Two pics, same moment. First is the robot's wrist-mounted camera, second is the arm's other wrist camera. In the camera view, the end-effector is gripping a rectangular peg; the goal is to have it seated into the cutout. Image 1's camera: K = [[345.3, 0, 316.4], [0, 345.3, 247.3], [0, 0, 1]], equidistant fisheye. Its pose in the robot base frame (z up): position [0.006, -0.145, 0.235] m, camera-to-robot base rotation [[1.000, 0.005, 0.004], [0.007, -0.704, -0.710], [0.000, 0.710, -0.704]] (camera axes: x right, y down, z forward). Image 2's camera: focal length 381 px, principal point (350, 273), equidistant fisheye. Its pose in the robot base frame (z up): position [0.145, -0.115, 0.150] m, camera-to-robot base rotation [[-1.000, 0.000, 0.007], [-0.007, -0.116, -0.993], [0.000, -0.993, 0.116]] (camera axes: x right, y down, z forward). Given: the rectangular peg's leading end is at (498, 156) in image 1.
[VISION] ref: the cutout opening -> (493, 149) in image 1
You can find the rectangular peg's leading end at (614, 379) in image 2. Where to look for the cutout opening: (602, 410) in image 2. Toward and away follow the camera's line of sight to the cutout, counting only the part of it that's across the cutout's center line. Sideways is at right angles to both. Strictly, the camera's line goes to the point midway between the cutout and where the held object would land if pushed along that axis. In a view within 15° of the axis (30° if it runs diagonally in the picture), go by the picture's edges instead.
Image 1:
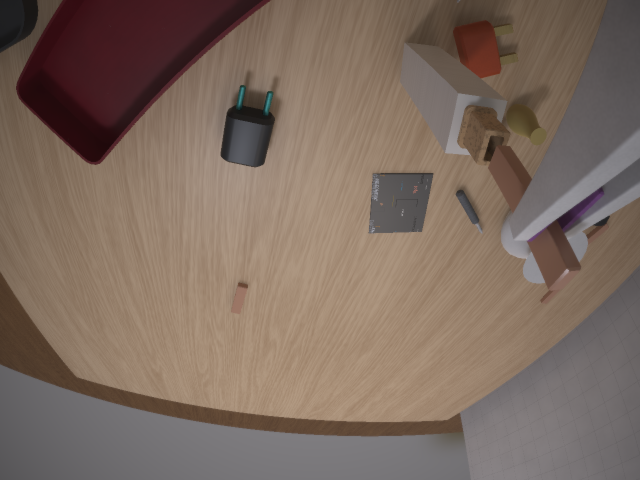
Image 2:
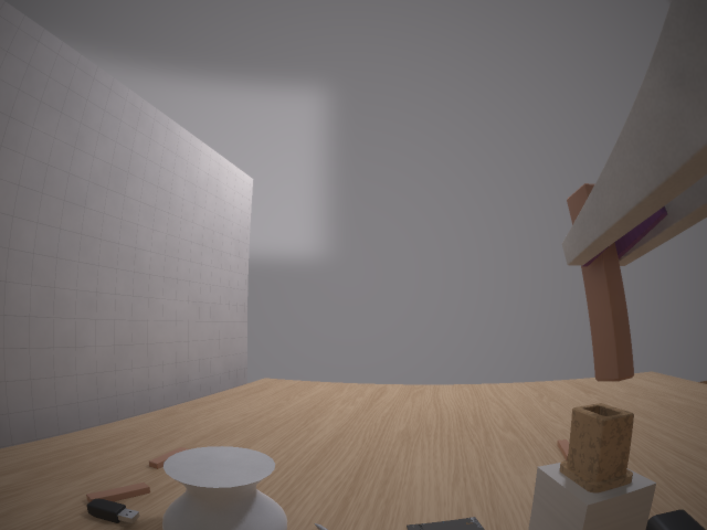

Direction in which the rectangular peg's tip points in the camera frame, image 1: [-0.05, -0.79, 0.61]
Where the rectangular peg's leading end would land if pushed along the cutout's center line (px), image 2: (612, 410)
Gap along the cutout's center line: 8.6 mm
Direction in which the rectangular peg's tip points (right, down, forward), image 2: [0.05, 0.97, -0.24]
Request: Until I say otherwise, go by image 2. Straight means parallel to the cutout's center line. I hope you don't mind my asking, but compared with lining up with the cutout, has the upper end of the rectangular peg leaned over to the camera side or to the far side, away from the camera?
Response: Far side
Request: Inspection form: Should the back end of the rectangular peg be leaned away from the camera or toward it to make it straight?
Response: The back end should be leaned 4° toward the camera.
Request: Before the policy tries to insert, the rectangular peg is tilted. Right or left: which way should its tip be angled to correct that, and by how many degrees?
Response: Left, 7 degrees
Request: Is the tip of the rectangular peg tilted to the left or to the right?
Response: The tip is tilted to the right.
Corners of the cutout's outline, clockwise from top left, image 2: (582, 408), (599, 405), (623, 412), (605, 416)
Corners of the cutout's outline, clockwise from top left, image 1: (490, 135), (504, 137), (496, 162), (483, 160)
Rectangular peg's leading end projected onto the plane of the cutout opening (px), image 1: (489, 145)
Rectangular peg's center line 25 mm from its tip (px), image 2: (604, 289)
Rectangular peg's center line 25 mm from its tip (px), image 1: (527, 204)
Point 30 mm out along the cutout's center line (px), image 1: (527, 194)
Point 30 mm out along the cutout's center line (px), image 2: (604, 301)
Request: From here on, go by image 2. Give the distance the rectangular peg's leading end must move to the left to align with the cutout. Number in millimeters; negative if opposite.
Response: 2.9
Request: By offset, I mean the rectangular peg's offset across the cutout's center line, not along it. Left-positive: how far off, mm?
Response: -2.9 mm
